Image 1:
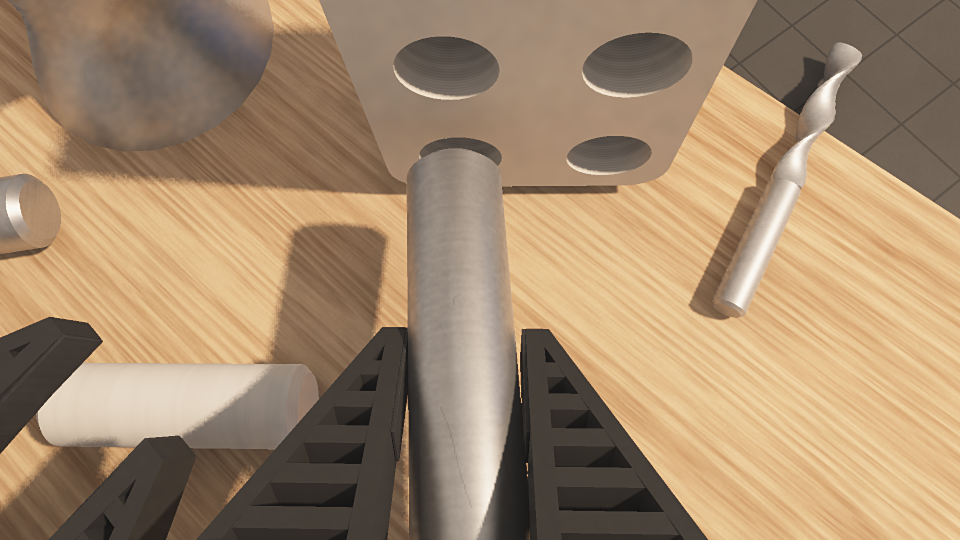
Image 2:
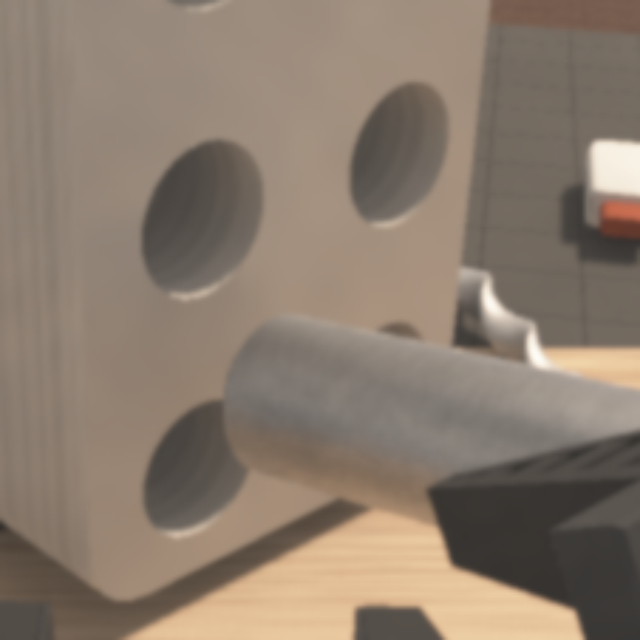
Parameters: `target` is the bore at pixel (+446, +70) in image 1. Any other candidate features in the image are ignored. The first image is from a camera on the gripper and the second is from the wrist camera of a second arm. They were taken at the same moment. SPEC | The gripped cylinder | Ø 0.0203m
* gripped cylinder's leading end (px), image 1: (453, 171)
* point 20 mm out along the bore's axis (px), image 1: (443, 164)
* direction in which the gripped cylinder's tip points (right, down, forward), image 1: [-0.06, -0.89, 0.46]
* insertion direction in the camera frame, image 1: [0.01, -0.95, 0.30]
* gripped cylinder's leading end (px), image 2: (267, 391)
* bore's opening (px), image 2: (204, 220)
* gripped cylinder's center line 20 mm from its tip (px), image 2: (393, 424)
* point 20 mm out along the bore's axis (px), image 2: (318, 272)
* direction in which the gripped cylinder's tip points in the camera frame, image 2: [-0.73, -0.23, 0.64]
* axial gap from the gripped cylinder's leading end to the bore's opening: 12.2 mm
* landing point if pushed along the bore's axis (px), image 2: (202, 356)
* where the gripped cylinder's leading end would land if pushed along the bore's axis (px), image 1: (454, 121)
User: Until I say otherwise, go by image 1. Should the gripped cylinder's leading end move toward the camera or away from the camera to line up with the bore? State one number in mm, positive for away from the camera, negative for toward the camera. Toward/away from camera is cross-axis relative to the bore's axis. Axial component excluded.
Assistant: -19.0
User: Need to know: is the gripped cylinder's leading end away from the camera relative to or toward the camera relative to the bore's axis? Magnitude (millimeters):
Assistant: away, 19.0 mm
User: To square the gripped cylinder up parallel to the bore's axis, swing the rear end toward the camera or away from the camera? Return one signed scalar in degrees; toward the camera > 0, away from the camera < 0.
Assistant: -10
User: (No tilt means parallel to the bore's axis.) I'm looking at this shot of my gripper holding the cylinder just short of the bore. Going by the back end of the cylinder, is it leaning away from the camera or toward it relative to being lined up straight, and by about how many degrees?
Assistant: Toward the camera, 10°
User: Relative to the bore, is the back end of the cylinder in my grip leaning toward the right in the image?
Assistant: Yes
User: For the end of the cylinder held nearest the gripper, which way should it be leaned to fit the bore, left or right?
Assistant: left
